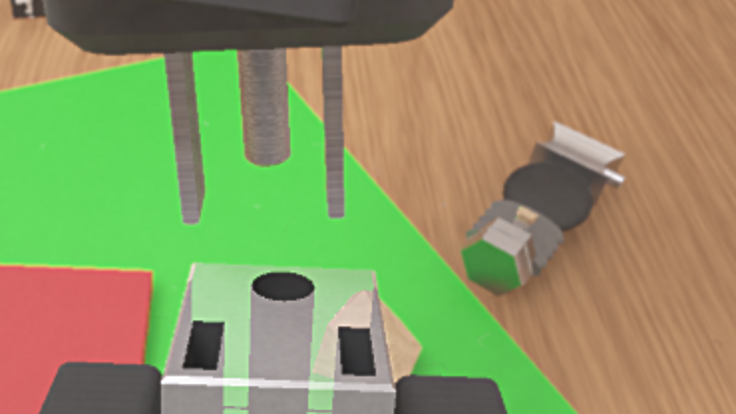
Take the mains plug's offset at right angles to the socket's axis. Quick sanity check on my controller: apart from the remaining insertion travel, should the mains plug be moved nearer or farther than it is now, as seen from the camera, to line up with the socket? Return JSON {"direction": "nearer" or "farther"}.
{"direction": "nearer"}

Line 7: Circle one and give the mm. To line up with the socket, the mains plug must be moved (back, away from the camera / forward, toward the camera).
Forward, toward the camera, 10 mm

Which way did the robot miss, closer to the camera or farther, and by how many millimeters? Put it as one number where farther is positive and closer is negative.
+10 mm

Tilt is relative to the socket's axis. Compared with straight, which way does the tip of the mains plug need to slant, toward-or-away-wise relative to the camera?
Toward the camera

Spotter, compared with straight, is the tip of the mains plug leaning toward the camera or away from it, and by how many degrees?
Away from the camera, 4°

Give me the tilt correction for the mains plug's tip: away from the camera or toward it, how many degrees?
Toward the camera, 4°

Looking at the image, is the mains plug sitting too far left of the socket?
Yes

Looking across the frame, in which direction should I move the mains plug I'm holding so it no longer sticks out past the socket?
To the right.

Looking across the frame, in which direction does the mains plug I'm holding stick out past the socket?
To the left.

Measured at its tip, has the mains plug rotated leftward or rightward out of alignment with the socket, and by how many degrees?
Rightward, 5°

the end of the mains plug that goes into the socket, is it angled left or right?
right
